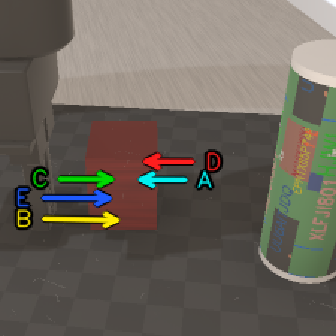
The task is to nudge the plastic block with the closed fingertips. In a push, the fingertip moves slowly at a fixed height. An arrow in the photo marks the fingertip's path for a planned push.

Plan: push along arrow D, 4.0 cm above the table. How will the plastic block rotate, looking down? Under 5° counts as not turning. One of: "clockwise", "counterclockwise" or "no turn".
no turn
